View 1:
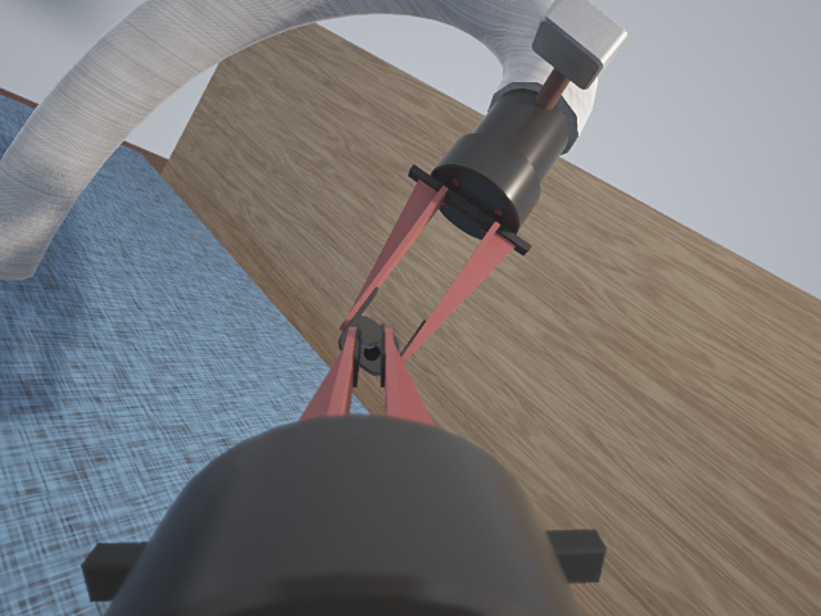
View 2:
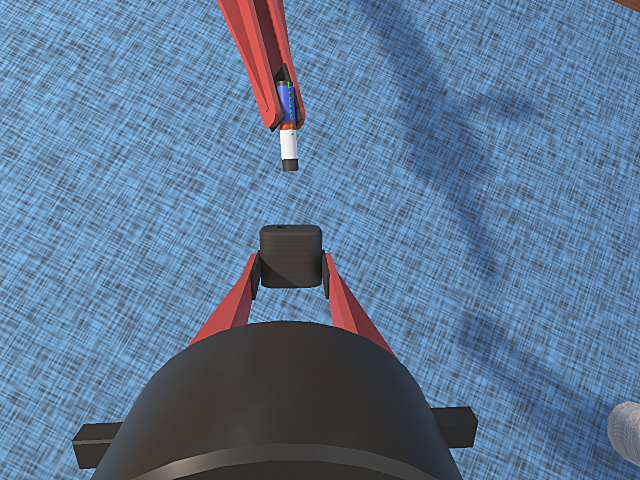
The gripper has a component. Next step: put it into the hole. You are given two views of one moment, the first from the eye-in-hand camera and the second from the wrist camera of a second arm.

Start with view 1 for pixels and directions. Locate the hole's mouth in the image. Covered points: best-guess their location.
(371, 352)
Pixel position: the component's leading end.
(368, 340)
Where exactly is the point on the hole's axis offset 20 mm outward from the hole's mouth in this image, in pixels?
(372, 349)
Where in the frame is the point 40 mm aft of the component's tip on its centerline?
(371, 335)
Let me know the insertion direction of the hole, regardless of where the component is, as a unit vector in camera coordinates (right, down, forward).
[-0.10, 0.17, 0.98]
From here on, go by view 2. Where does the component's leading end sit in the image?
(290, 171)
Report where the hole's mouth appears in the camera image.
(285, 227)
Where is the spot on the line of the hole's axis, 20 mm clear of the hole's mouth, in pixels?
(284, 191)
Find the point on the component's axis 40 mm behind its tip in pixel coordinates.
(285, 92)
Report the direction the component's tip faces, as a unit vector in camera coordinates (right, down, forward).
[0.05, 0.98, 0.21]
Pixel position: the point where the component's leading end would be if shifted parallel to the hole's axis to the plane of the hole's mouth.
(291, 227)
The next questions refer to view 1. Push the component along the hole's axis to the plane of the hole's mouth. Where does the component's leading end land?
(368, 346)
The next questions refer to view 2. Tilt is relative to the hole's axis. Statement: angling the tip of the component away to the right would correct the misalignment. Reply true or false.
false
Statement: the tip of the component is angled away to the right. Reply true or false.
true
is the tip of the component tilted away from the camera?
no
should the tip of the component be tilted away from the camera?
yes
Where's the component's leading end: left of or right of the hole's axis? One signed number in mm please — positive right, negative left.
3.5
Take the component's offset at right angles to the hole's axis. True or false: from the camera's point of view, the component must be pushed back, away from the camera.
True
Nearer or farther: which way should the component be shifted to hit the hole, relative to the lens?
Farther
